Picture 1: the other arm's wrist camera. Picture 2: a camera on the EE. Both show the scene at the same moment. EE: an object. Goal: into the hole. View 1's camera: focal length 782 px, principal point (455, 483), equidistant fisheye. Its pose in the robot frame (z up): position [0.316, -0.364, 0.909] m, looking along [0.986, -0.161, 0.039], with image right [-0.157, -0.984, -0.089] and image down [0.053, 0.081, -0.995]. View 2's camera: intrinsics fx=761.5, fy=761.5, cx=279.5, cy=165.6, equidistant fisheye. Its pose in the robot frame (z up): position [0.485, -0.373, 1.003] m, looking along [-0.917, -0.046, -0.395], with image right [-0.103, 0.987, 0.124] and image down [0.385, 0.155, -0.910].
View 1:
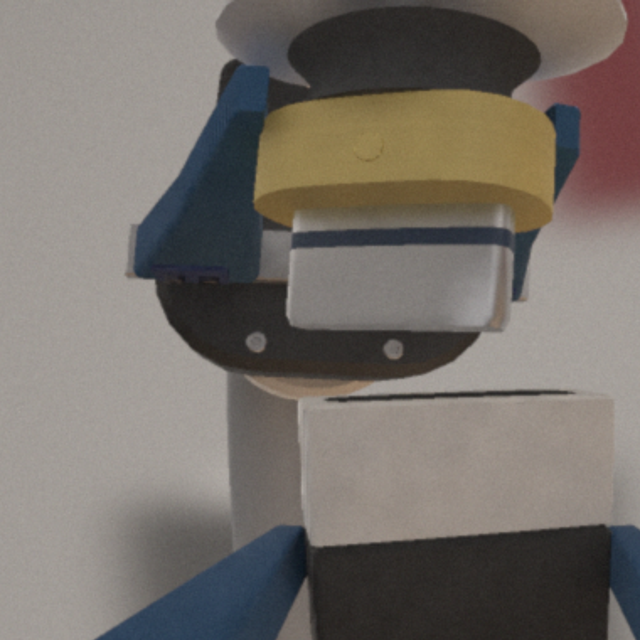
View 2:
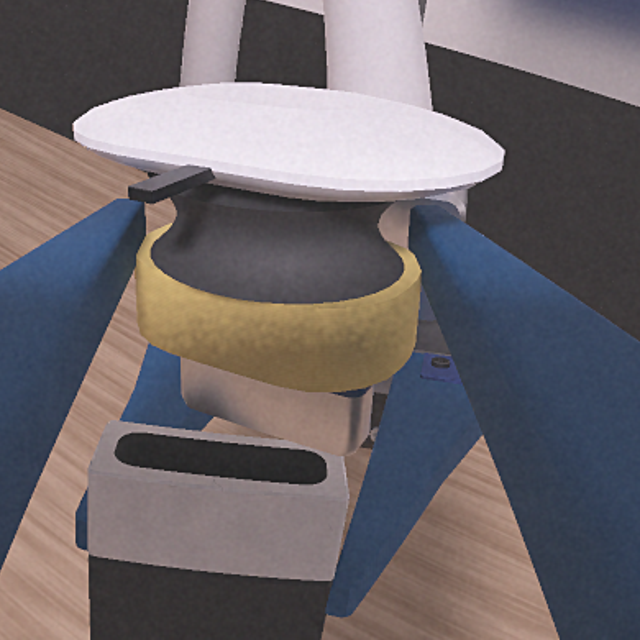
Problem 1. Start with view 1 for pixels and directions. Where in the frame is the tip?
(395, 327)
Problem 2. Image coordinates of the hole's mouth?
(452, 395)
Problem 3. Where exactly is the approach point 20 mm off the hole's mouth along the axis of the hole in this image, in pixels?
(449, 228)
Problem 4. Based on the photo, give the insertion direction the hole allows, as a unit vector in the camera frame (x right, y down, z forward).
[0.02, 0.98, 0.18]
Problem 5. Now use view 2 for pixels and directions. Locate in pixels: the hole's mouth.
(221, 458)
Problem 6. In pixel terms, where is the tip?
(271, 421)
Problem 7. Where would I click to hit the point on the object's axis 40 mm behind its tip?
(277, 134)
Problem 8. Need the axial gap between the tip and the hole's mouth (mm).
8.2 mm
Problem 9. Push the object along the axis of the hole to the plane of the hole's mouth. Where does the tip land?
(265, 470)
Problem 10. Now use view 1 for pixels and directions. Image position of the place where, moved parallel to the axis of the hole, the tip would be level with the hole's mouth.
(396, 395)
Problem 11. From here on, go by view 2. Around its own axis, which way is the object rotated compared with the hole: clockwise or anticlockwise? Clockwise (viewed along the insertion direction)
Clockwise
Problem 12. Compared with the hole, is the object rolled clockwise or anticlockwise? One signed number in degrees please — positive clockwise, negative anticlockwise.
28
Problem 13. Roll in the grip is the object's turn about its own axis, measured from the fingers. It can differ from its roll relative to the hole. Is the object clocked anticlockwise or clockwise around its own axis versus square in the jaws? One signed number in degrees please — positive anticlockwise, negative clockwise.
-28
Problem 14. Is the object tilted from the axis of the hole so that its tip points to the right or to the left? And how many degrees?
Right, 5°
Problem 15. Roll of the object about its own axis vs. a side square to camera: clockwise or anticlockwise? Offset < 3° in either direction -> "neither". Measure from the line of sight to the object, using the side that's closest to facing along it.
Clockwise
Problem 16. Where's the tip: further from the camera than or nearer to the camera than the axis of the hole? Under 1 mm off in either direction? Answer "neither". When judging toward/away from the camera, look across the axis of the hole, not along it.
Nearer
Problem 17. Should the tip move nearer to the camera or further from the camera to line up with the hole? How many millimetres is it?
Further, 1.8 mm
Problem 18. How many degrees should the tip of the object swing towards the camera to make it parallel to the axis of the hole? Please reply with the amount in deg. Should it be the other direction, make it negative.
5
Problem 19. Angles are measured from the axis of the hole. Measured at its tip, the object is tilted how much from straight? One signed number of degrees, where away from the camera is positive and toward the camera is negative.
+5°
